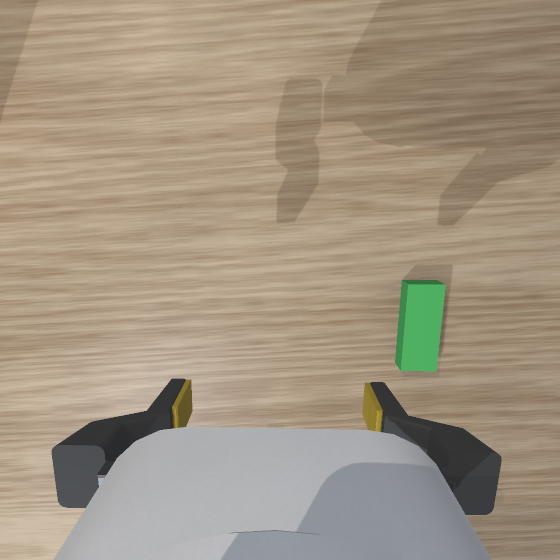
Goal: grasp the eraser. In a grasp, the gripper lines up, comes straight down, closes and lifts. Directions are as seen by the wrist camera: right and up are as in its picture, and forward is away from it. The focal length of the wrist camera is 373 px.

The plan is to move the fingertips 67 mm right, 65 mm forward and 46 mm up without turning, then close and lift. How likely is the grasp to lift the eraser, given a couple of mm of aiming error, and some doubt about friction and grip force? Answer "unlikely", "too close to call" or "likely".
too close to call
